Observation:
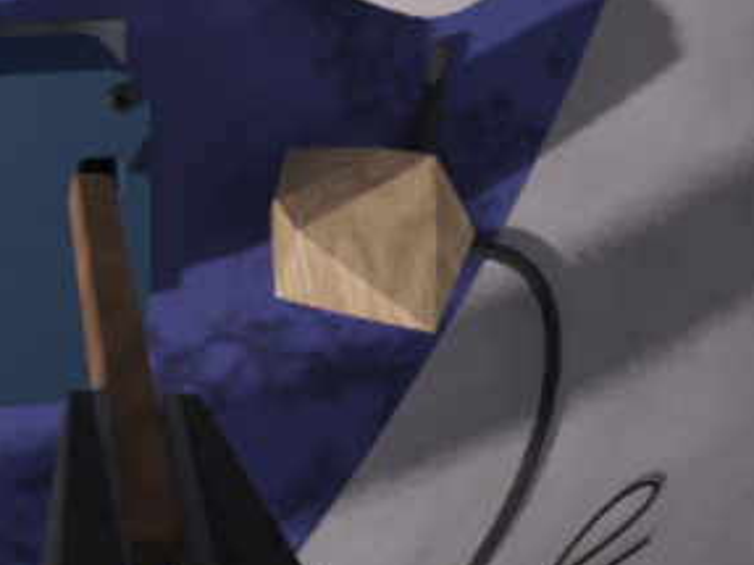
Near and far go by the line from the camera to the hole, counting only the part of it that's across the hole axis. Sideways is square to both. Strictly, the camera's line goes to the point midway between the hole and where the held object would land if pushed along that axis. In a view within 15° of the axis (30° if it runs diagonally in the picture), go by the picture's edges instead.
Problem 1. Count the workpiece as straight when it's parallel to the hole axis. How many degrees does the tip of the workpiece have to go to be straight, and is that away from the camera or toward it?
12°, away from the camera

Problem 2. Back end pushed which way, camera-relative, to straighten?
Toward the camera.

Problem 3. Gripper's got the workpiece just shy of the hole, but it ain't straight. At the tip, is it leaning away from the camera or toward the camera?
Toward

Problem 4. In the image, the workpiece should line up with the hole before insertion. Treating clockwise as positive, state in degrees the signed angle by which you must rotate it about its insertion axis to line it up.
-8°

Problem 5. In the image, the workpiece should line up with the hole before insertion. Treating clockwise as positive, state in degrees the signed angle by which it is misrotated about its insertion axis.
+8°

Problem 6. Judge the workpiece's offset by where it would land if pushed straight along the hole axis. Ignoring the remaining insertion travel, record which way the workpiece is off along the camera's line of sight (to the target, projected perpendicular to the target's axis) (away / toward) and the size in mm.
Toward, 1.5 mm

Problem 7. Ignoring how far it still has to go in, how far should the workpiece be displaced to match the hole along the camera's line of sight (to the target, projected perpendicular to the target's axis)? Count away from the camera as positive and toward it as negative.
+1.5 mm

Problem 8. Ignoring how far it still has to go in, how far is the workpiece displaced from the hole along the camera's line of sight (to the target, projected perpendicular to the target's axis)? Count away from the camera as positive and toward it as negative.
-1.5 mm

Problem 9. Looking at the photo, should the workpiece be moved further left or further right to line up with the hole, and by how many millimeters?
Further right, 2.5 mm

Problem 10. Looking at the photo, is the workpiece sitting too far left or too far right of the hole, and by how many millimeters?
Too far left, 2.5 mm

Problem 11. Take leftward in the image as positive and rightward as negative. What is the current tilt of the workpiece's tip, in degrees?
-8°

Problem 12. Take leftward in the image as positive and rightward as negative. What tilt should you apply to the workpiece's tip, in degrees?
8°

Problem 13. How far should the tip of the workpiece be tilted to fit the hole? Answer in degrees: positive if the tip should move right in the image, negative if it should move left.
-8°
